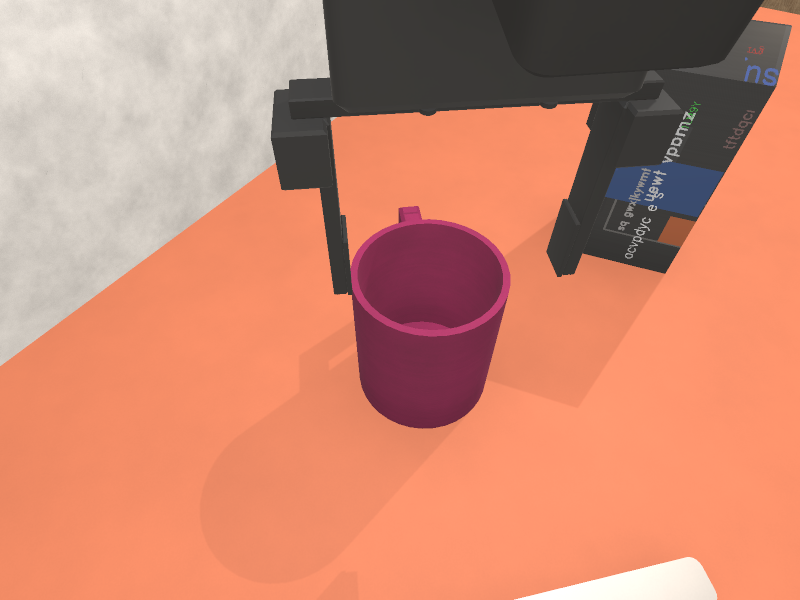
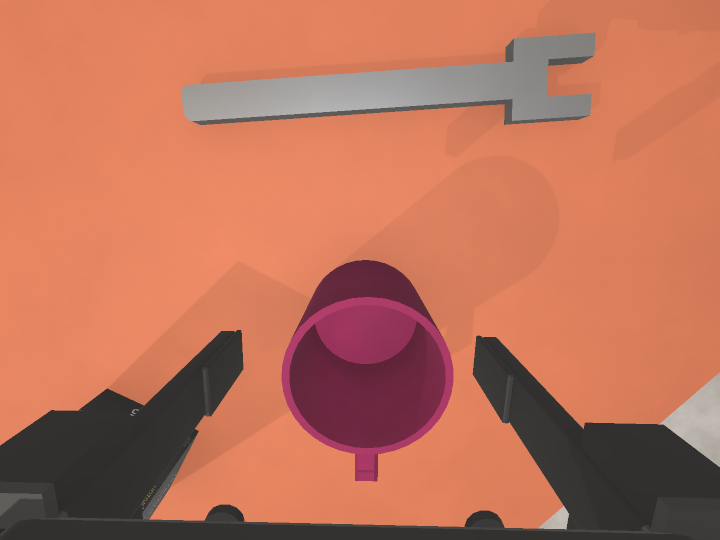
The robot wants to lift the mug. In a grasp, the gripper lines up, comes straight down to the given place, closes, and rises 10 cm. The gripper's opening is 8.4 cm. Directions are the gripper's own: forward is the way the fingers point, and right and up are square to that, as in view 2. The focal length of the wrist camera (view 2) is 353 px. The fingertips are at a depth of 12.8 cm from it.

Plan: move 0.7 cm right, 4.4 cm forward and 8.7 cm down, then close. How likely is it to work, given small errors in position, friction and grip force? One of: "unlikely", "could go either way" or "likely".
likely
